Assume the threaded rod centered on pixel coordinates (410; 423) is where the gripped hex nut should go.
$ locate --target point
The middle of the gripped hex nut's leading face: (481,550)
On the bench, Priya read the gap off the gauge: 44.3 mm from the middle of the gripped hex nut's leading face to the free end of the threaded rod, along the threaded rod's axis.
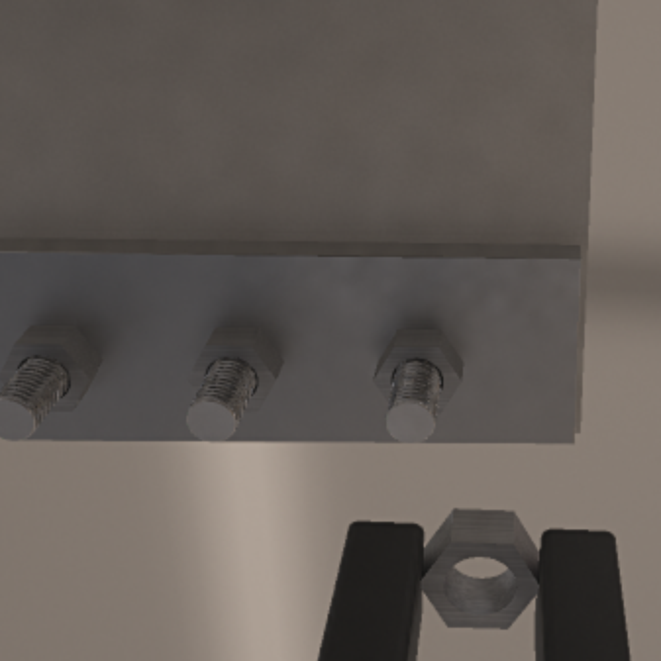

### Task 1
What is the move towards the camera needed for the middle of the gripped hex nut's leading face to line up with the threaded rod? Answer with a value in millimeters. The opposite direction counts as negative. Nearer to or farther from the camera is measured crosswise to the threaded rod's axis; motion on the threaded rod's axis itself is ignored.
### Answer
-6.0
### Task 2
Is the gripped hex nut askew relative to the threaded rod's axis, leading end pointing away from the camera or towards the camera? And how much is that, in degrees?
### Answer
0°
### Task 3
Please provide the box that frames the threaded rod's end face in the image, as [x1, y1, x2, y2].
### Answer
[385, 402, 434, 444]
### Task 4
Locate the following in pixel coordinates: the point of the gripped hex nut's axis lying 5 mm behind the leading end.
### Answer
(480,571)
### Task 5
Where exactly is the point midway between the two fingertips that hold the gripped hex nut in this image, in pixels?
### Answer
(480,575)
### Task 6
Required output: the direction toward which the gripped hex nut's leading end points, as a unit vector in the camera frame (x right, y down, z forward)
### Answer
[-0.03, -0.41, 0.91]
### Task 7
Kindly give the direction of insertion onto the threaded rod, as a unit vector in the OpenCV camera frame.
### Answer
[-0.03, -0.41, 0.91]
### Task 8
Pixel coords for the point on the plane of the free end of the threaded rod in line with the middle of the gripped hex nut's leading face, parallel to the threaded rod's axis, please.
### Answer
(489,404)
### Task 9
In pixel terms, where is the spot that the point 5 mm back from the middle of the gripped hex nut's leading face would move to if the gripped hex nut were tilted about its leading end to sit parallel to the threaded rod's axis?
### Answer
(480,571)
